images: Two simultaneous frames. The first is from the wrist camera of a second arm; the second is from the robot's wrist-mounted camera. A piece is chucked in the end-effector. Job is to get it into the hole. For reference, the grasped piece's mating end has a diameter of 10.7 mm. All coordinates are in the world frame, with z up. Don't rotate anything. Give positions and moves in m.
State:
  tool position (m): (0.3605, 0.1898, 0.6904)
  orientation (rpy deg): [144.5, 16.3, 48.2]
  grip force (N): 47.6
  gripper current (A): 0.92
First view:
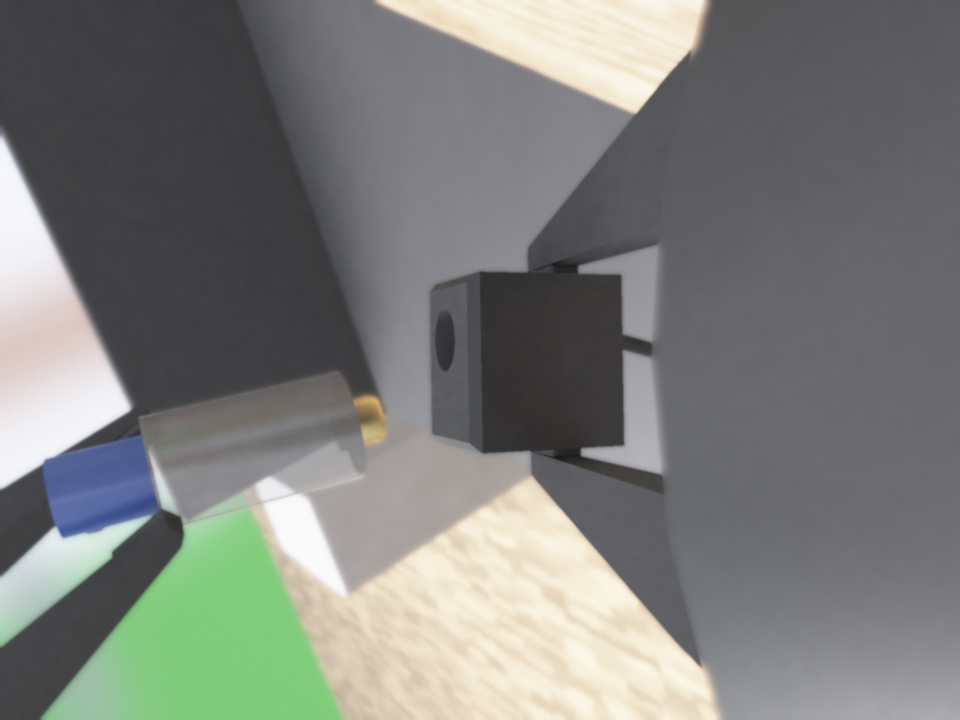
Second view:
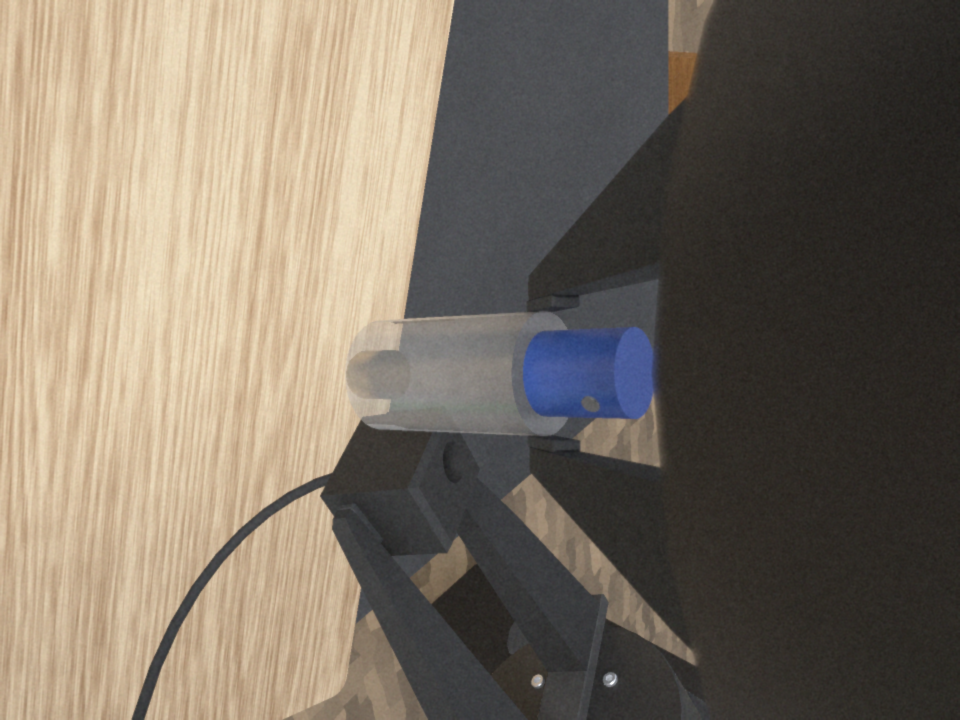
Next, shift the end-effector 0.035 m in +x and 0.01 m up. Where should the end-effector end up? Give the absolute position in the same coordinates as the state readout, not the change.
(0.3955, 0.1898, 0.7004)
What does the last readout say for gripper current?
0.92 A
